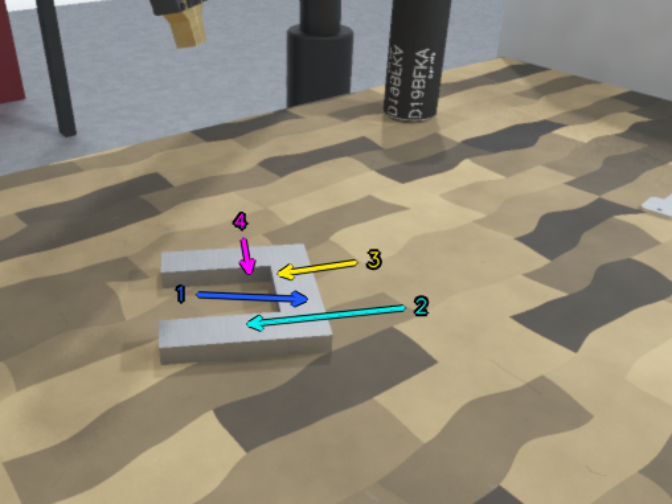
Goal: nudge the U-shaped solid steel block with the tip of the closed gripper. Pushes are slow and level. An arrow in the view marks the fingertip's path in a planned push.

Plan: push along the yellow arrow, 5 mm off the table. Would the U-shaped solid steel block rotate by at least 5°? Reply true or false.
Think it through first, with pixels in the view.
The push goes from [354, 262] to [280, 273].
In the view, it goes mostly left.
The center of mass is at [252, 297].
The push's line passes above the center of mass.
Pushing left, above the center of mass, turns it counterclockwise.
Answer: true
